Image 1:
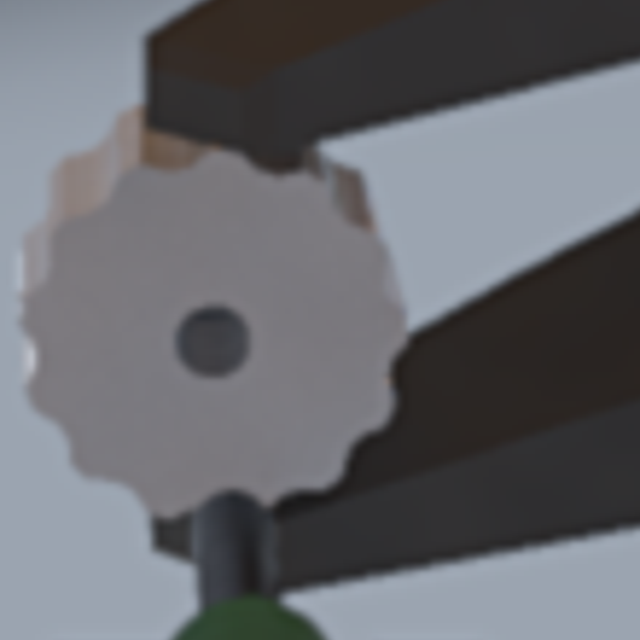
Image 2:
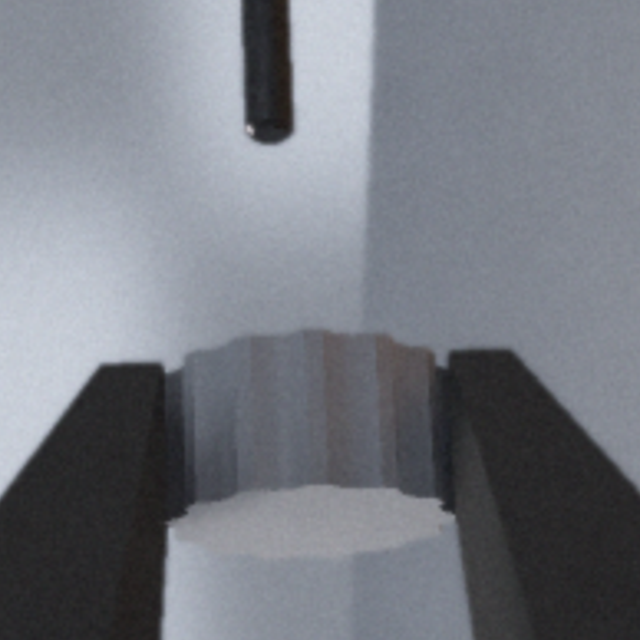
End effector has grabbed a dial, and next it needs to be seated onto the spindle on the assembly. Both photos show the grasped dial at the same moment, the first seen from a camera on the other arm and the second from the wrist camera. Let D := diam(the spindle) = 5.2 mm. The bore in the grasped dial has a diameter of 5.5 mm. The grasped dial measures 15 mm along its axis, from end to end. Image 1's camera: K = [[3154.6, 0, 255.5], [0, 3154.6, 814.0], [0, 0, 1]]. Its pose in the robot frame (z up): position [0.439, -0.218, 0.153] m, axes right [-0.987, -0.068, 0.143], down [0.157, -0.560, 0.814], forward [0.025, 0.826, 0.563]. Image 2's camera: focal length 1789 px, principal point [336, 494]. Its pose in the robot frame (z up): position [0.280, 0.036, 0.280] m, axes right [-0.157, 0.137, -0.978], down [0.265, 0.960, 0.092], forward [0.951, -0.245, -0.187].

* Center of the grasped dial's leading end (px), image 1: [213, 342]
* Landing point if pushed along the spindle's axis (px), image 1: [229, 485]
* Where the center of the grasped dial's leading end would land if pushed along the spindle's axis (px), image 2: [295, 136]
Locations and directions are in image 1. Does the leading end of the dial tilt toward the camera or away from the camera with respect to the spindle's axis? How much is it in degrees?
0°
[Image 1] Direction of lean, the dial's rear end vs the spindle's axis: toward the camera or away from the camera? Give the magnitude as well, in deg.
0°
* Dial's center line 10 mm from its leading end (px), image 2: [309, 478]
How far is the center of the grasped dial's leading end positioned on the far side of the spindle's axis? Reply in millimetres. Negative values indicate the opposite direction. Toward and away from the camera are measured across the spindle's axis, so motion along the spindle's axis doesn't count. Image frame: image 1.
-2.6
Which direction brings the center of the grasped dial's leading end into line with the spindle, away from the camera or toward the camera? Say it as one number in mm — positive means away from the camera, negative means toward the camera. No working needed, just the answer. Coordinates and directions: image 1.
2.6
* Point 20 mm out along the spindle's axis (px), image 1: [218, 407]
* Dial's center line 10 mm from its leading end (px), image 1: [208, 294]
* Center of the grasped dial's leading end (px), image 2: [305, 379]
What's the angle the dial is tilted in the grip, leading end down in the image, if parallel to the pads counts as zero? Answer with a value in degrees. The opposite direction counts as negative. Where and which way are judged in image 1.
0
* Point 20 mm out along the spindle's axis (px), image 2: [276, 323]
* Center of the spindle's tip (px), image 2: [270, 136]
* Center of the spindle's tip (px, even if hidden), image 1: [231, 523]
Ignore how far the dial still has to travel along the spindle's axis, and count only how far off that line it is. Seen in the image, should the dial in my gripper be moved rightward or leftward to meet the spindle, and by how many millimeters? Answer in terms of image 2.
Leftward, 2.6 mm
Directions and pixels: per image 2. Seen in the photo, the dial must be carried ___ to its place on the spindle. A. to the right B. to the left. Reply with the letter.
B
